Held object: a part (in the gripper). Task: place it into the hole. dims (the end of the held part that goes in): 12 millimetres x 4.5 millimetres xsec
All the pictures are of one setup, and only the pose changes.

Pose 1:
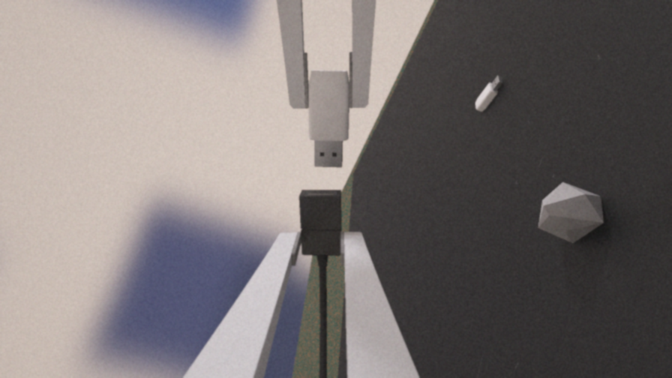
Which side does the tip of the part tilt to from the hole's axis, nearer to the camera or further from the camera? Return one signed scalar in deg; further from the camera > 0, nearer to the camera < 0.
-2.2

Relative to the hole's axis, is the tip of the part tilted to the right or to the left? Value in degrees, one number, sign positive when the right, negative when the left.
-2.0

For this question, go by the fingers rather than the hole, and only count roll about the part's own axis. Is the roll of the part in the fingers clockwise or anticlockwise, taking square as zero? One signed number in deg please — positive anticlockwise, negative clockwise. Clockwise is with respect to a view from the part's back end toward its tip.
0.0

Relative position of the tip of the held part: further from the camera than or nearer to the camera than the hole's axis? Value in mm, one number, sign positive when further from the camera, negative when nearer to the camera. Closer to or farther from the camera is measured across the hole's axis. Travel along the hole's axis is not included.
29.6
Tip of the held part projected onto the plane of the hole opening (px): (328, 170)

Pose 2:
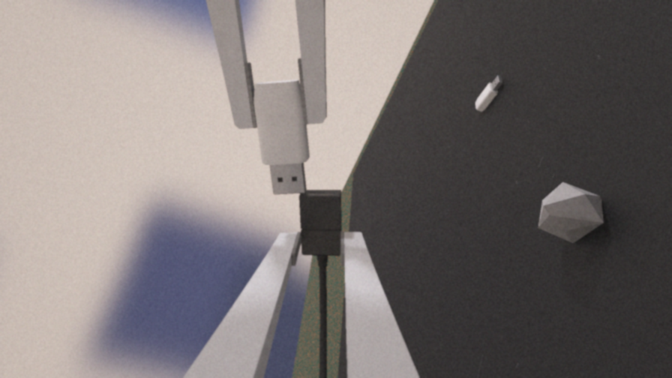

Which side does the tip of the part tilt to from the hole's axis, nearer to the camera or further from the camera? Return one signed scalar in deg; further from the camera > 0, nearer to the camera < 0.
-1.1

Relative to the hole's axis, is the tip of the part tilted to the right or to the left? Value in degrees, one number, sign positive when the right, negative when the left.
3.5

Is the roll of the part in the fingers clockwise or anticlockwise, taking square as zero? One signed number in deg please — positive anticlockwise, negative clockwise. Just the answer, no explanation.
0.0

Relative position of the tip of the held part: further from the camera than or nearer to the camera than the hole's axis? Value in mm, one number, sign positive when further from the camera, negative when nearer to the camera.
1.0
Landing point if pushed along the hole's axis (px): (290, 193)

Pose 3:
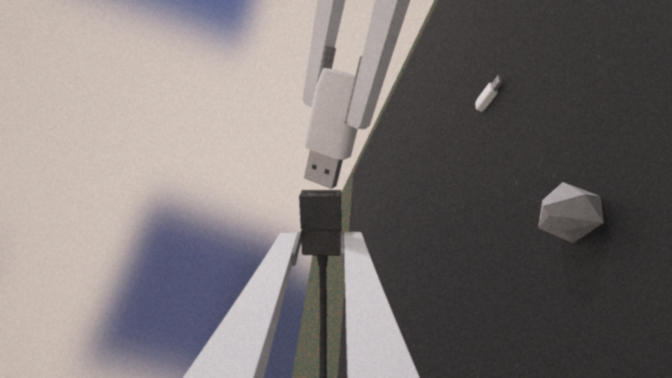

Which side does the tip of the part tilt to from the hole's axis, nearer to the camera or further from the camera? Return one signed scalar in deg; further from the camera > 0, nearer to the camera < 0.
1.8

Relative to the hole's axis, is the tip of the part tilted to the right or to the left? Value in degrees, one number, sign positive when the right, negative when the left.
-14.0

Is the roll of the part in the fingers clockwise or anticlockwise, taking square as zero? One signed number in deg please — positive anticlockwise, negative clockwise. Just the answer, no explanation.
25.2

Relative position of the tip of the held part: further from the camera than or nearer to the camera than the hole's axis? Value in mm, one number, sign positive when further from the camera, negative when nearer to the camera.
0.1
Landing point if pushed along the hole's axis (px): (320, 192)

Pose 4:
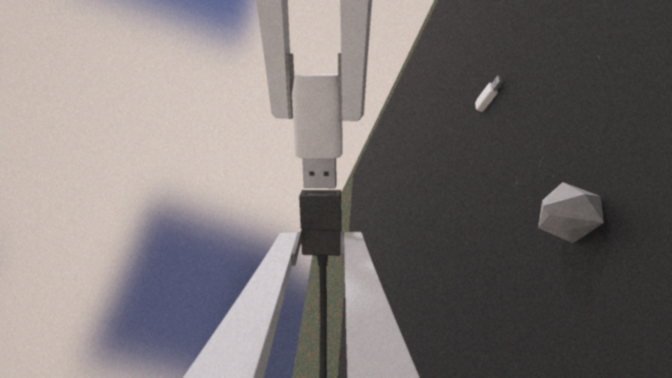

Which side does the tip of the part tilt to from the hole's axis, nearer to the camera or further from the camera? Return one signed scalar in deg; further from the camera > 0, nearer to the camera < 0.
0.0

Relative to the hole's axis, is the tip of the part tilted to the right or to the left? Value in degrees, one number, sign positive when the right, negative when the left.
0.0

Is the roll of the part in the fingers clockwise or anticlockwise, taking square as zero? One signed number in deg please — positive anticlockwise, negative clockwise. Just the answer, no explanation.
13.3

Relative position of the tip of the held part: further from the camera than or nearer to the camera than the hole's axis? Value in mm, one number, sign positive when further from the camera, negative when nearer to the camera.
-0.1
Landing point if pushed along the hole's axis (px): (320, 193)

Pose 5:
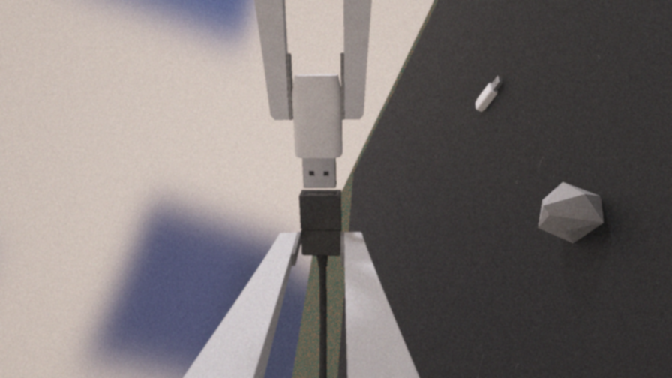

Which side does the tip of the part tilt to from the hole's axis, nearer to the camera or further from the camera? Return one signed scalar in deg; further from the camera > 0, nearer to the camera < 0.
0.0

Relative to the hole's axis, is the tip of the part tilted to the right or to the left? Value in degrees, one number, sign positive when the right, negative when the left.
0.0

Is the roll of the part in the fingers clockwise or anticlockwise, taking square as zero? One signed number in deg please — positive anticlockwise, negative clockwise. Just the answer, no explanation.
0.0

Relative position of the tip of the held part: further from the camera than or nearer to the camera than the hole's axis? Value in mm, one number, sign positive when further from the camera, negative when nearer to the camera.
0.0
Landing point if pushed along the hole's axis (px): (320, 193)

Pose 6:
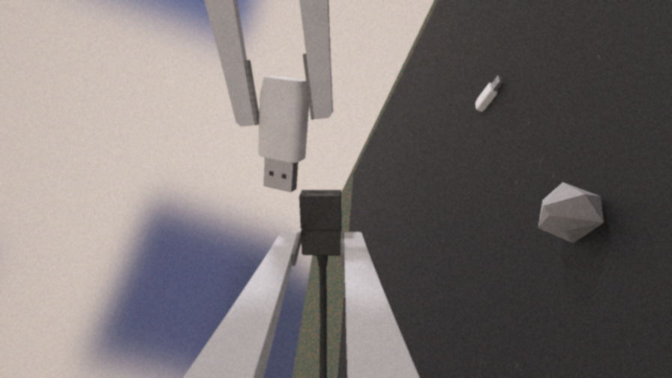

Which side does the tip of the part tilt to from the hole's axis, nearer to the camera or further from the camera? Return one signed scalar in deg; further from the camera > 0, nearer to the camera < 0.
0.8

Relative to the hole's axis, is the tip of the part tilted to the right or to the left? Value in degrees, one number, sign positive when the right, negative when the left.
-6.3

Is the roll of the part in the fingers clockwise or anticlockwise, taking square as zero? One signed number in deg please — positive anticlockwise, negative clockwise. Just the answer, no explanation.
-18.1

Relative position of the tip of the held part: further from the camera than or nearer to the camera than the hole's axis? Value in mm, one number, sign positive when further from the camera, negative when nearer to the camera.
3.1
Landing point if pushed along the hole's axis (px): (280, 192)

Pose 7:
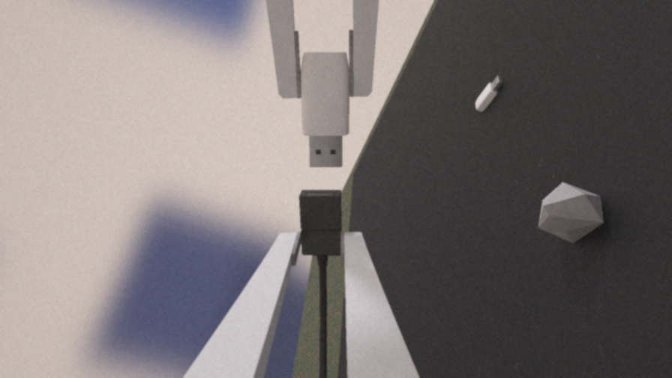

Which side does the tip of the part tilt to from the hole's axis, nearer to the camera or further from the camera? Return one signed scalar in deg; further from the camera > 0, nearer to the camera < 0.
-2.6

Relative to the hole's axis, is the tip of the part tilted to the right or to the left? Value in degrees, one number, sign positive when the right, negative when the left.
-1.1

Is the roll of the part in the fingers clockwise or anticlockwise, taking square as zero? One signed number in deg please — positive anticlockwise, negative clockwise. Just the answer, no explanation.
-0.2

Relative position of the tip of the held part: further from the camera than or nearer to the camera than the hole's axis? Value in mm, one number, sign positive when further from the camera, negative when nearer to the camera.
2.1
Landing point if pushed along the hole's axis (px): (326, 191)

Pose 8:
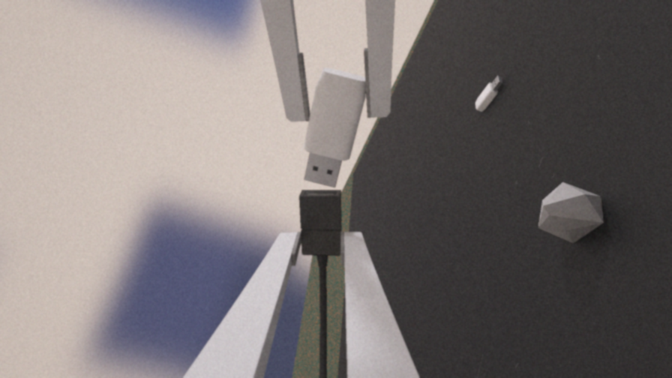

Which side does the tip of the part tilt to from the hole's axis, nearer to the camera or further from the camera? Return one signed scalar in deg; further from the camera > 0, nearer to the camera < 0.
8.1

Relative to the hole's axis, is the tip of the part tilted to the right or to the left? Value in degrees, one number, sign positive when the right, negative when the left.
-13.4

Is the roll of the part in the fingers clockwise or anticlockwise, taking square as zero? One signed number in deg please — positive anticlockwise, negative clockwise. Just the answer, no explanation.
-0.8

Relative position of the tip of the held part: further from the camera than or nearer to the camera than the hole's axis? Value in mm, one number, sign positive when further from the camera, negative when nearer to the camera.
0.0
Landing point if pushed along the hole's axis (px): (320, 193)
